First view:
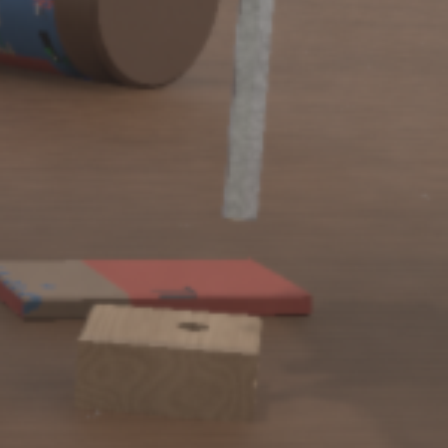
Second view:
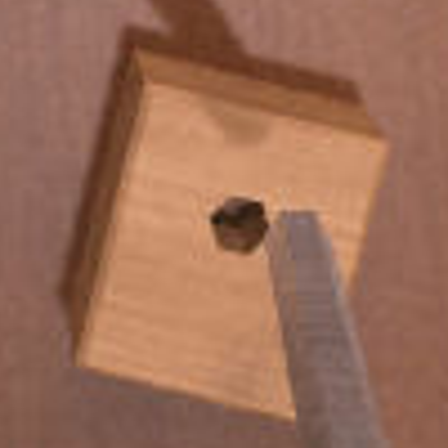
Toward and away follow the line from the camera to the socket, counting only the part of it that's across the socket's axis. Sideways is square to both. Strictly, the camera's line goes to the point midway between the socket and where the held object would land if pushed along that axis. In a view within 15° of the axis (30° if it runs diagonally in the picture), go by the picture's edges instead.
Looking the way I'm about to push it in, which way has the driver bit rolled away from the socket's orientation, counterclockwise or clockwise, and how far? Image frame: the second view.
Counterclockwise, 13°.
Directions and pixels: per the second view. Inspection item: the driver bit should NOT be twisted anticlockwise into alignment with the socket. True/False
True
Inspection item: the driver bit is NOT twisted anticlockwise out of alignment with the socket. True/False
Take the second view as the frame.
False
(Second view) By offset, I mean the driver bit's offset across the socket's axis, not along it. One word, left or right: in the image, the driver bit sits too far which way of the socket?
right
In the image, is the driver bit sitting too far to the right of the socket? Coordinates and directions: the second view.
Yes
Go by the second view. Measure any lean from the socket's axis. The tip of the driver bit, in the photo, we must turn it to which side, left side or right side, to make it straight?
left
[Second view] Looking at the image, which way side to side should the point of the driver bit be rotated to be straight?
Left
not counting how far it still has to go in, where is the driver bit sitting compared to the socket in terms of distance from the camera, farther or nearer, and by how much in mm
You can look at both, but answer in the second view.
nearer, 4.3 mm
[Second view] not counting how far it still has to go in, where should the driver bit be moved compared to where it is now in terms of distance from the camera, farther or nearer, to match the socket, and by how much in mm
farther, 4.3 mm
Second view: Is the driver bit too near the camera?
Yes
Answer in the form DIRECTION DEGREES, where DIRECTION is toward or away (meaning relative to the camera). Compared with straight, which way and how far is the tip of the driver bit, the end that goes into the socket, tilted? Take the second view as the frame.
away 3
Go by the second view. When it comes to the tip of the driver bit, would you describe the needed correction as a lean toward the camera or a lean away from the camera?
Toward
